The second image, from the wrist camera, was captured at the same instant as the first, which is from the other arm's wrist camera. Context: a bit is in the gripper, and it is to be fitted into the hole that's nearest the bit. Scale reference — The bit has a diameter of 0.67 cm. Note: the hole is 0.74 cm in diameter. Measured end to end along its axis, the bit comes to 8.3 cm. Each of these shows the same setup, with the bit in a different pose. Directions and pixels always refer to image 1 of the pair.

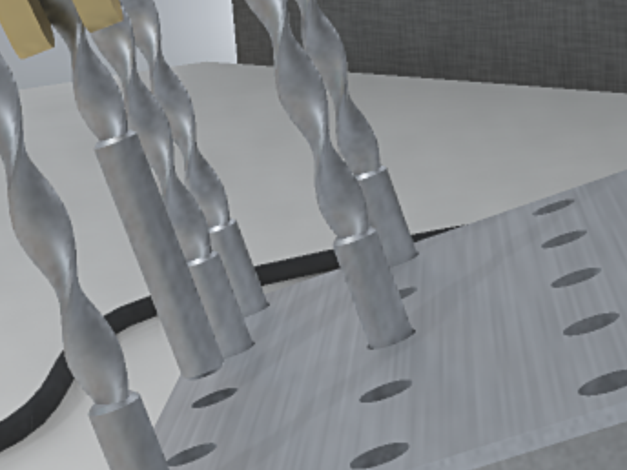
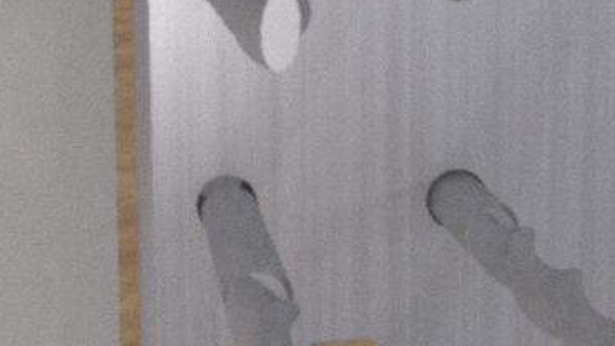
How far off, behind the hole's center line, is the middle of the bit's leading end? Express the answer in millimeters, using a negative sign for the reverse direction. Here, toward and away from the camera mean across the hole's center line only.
0

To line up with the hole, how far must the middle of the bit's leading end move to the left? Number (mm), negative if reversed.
0

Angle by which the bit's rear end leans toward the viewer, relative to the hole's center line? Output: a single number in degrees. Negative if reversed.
0
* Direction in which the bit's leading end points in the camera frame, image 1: [0.36, 0.91, 0.22]

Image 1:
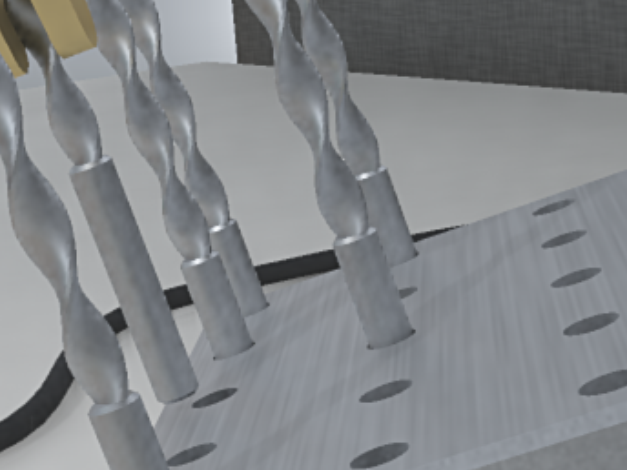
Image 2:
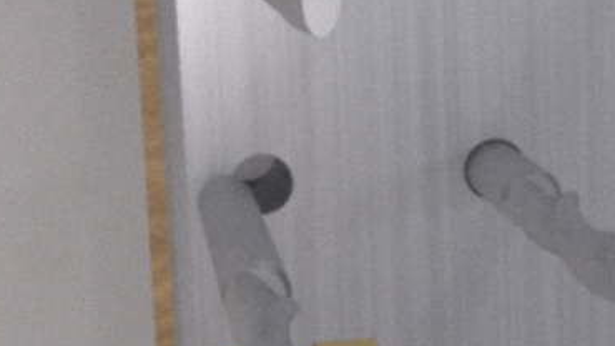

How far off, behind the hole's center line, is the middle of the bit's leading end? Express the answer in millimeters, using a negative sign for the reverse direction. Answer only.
0

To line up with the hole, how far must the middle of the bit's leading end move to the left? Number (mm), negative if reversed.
-5

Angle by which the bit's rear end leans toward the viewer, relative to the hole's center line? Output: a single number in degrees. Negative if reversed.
+2
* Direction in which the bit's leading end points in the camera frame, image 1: [0.35, 0.90, 0.24]

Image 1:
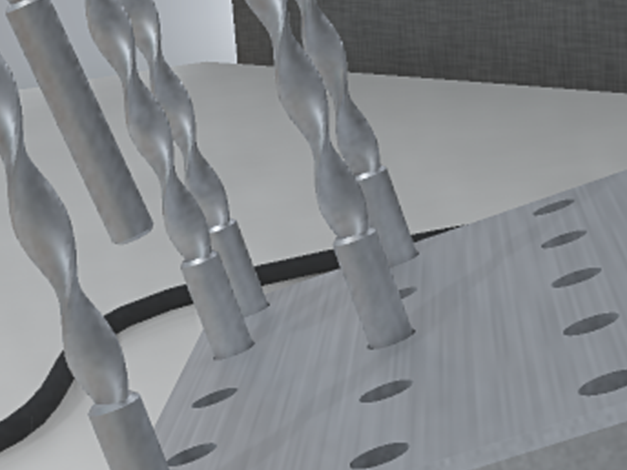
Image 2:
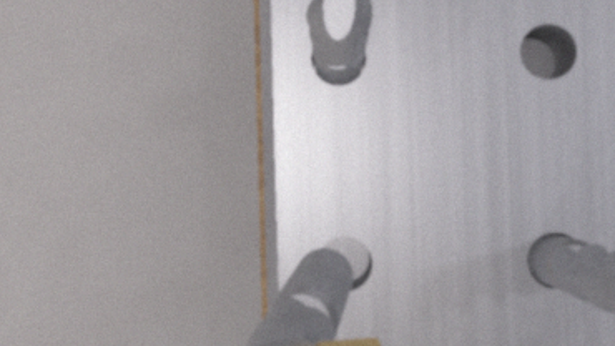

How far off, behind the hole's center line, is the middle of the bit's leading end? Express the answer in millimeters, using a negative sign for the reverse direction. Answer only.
0

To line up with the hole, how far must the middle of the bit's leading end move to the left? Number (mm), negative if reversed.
-2

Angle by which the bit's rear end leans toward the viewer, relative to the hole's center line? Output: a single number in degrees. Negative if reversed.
+3
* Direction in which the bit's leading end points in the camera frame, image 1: [0.41, 0.87, 0.26]

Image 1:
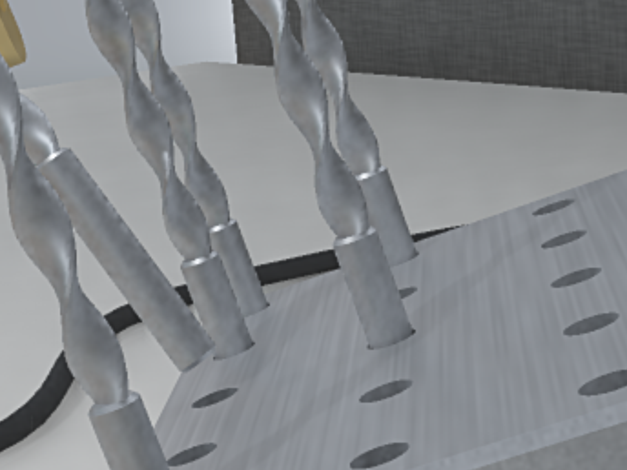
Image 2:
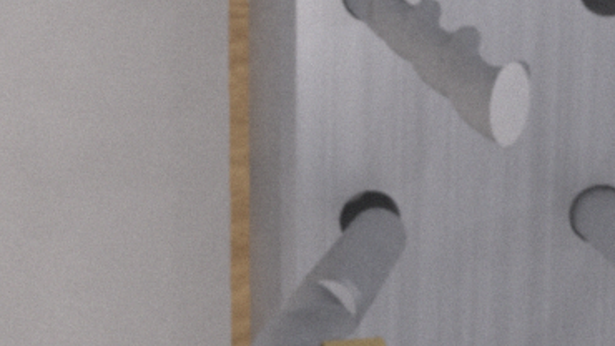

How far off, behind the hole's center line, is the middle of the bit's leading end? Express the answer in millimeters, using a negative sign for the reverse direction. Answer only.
0

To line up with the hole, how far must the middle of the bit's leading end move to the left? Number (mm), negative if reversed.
0

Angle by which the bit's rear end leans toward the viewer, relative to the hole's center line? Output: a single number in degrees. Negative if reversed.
-10
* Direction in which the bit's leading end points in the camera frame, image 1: [0.60, 0.80, 0.03]
